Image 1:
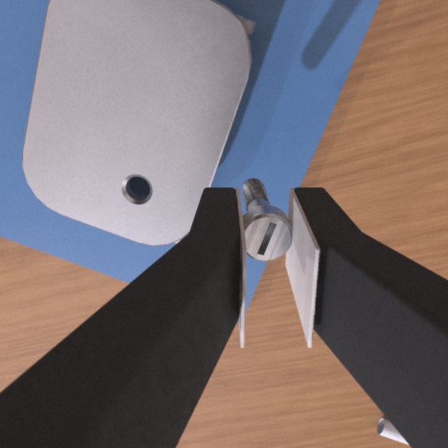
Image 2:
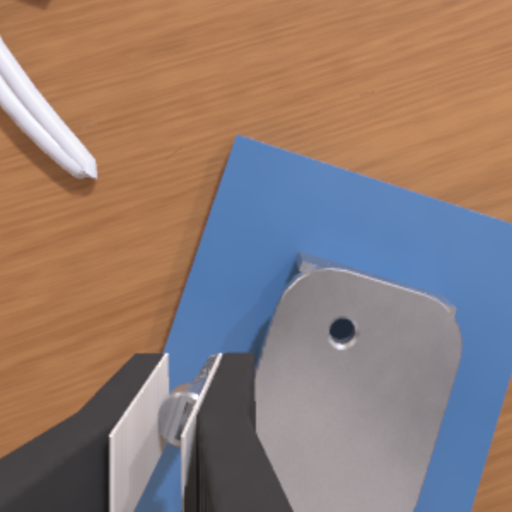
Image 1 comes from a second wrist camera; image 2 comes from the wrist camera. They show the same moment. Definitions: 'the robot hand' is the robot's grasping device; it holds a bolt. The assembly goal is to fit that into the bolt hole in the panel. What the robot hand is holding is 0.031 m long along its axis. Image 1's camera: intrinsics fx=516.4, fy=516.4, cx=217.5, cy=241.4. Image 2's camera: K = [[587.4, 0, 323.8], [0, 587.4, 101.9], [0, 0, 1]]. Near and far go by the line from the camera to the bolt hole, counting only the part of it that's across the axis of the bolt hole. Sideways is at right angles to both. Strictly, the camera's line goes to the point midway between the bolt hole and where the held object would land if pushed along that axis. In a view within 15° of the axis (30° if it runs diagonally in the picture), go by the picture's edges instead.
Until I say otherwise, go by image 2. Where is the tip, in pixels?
[217, 365]
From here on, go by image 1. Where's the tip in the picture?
[252, 188]
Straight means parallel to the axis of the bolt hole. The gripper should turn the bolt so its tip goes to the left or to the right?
So the tip goes to the right.
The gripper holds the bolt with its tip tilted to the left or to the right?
The tip is tilted to the left.
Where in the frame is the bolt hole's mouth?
[137, 189]
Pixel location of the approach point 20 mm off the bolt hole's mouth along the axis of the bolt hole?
[115, 213]
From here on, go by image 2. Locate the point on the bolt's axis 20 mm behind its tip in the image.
[197, 398]
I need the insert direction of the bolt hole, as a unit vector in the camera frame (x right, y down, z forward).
[-0.12, 0.03, 0.99]
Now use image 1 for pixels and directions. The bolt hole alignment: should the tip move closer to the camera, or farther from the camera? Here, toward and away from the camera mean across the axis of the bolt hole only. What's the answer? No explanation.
Farther
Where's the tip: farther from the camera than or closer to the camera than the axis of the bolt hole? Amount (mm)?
20 mm closer
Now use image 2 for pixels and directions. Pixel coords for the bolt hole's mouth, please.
[342, 332]
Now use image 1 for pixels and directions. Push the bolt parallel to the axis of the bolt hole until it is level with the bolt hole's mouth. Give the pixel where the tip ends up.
[254, 180]
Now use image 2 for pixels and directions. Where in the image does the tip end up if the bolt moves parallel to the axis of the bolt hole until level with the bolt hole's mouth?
[219, 354]
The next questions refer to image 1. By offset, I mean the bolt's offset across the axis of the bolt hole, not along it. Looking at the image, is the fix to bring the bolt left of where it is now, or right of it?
The fix is to bring it left.
